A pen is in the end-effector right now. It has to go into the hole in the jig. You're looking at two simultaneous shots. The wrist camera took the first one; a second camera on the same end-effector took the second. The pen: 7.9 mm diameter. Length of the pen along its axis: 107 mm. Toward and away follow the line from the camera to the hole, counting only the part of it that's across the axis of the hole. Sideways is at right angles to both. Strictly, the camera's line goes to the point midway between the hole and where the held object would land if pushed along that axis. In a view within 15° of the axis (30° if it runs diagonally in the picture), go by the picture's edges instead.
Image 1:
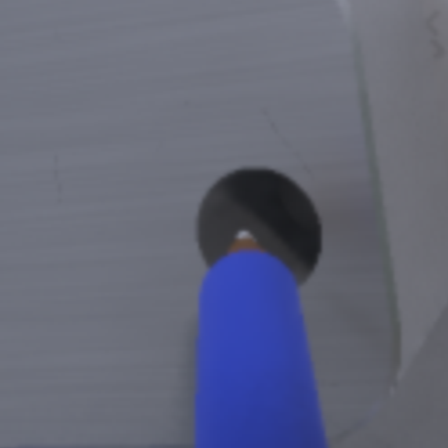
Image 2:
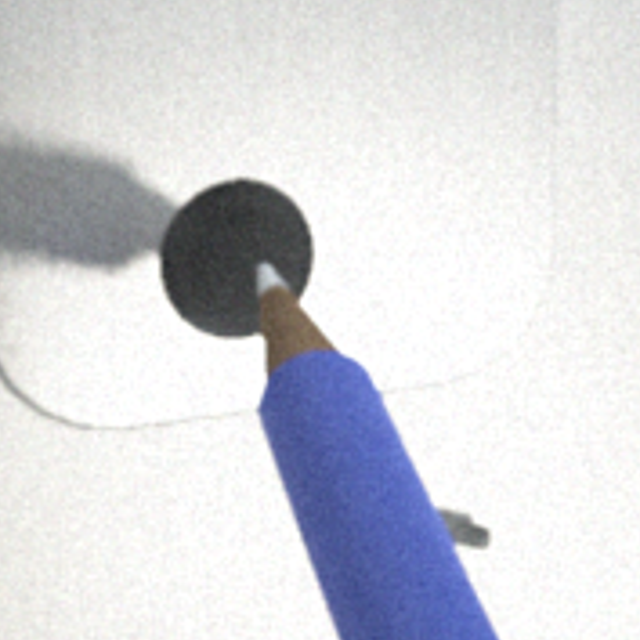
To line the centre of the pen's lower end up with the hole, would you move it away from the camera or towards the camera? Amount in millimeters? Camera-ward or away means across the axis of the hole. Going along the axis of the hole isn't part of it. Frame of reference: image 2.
Towards, 1 mm
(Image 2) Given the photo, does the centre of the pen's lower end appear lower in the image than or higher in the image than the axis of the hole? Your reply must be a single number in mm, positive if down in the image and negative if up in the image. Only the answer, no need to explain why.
0
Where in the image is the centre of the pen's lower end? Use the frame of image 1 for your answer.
(243, 234)
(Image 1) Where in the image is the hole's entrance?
(258, 233)
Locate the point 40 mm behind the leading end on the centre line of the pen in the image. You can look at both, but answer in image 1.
(259, 434)
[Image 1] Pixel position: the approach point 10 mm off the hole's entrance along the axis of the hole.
(223, 257)
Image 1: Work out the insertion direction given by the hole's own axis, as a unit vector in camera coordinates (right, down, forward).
[0.34, 0.01, 0.94]
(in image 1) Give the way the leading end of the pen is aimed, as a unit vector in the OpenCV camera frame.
[0.00, -0.06, 1.00]
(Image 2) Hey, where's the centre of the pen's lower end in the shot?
(263, 268)
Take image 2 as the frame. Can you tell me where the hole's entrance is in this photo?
(238, 260)
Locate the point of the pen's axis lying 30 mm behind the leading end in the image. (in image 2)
(373, 536)
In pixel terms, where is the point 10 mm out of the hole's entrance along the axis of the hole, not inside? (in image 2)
(282, 286)
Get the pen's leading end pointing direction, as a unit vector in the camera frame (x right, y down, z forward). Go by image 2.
[-0.38, -0.52, 0.76]
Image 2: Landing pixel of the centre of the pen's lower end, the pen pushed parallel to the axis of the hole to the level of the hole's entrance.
(247, 259)
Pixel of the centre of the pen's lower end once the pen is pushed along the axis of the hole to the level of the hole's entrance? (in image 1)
(256, 226)
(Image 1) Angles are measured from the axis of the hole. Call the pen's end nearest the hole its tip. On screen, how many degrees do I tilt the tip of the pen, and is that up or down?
4°, down
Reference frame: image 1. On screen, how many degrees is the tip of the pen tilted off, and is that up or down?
4°, up
